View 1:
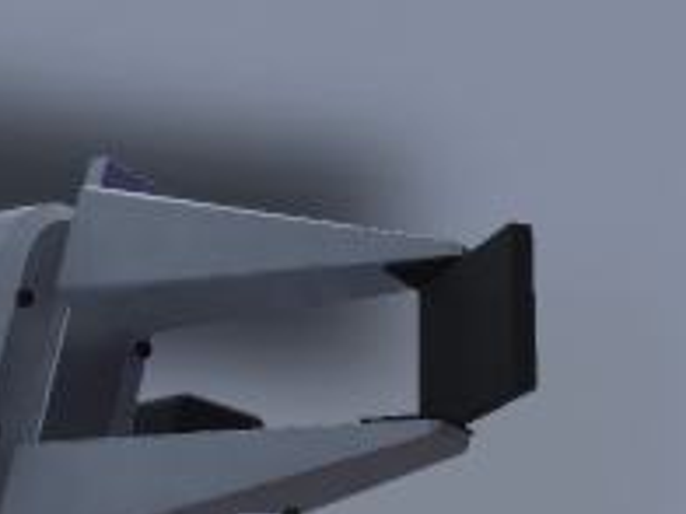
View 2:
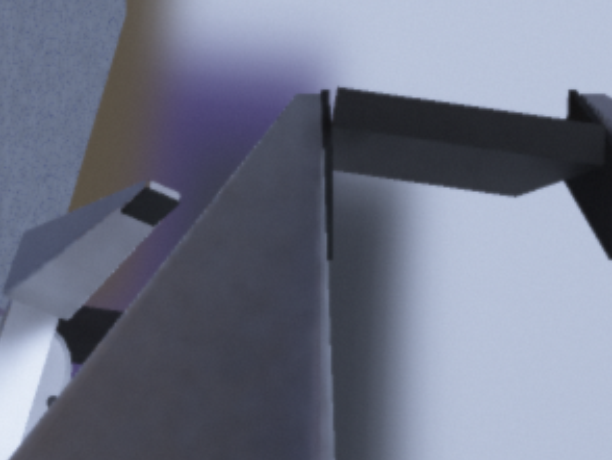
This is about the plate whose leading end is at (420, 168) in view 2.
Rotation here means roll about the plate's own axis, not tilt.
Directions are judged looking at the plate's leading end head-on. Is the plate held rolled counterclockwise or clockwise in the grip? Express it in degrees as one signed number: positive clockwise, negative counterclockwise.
-8
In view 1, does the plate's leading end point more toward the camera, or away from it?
Toward
